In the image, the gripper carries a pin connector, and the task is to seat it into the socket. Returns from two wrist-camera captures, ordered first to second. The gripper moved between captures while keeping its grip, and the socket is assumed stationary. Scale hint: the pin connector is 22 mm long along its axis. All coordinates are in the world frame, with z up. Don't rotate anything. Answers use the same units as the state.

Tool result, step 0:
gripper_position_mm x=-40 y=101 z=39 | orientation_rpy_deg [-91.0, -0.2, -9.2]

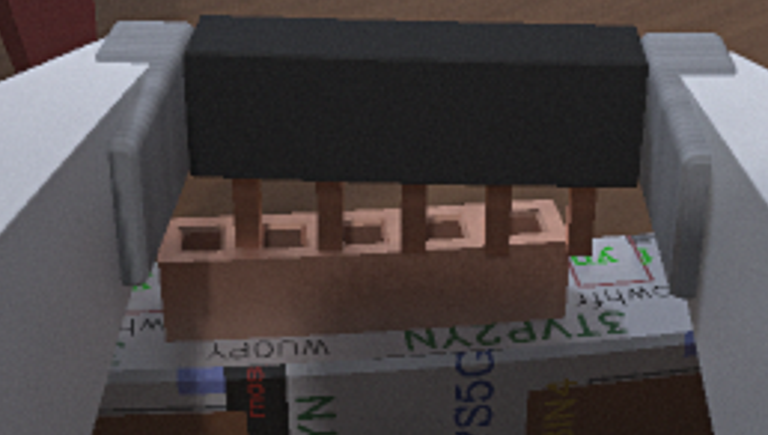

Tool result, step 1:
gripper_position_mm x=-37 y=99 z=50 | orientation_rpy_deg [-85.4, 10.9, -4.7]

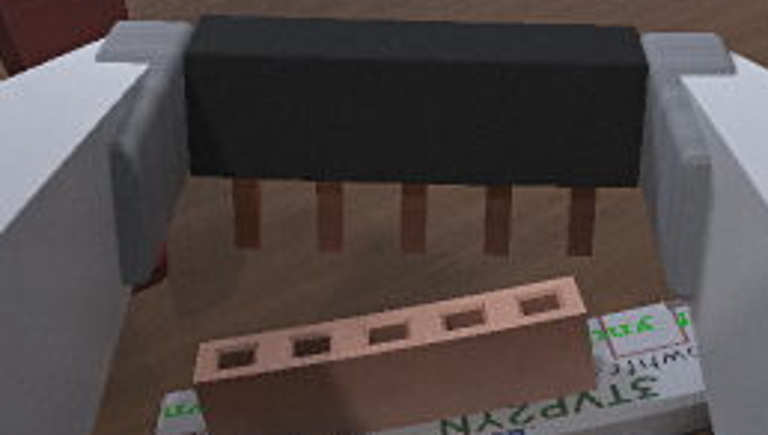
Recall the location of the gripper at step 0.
x=-40 y=101 z=39
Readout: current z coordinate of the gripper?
50 mm
